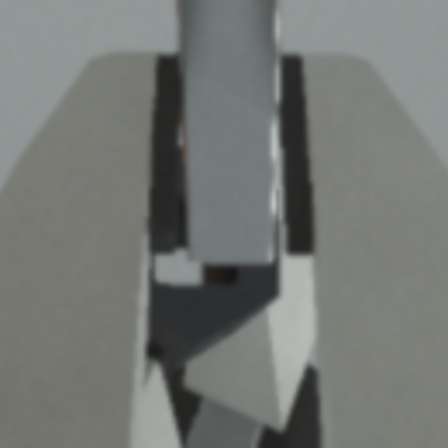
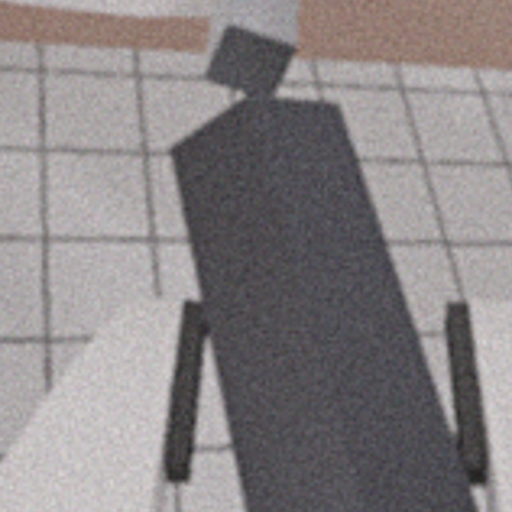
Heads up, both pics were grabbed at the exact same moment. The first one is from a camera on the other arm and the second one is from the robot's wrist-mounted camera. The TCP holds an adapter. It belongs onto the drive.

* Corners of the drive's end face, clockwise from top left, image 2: [227, 22], [299, 46], [272, 102], [201, 80]
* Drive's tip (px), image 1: [230, 221]
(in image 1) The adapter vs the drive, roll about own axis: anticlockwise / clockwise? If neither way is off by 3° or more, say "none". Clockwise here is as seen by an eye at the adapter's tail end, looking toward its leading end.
none
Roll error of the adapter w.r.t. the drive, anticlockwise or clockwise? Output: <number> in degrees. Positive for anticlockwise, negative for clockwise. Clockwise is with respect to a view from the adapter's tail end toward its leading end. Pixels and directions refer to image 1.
-0.9
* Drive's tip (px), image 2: [250, 63]
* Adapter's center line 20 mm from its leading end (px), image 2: [300, 298]
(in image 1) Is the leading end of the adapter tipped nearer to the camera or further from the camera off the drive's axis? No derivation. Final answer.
Nearer
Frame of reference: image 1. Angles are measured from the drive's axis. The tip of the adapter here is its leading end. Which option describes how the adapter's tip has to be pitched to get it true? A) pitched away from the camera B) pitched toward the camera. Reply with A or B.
A
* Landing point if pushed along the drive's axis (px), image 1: [194, 191]
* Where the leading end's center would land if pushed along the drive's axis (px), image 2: [264, 95]
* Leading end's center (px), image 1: [196, 238]
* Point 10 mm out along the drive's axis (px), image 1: [230, 263]
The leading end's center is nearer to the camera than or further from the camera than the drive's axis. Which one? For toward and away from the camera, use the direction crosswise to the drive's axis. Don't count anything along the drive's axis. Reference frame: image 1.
Further
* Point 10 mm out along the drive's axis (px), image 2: [245, 114]
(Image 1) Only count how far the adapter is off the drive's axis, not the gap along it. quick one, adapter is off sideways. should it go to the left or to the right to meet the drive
to the right
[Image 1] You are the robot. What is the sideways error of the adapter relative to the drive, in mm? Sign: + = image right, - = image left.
-4.0 mm
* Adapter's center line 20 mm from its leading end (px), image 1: [183, 260]
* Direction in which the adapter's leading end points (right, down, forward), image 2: [-0.24, -0.67, 0.70]
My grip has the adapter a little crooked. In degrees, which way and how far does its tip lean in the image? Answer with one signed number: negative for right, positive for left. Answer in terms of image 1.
-5.9°
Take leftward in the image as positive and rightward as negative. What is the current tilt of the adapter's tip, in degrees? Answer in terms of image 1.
-5.9°
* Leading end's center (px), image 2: [260, 152]
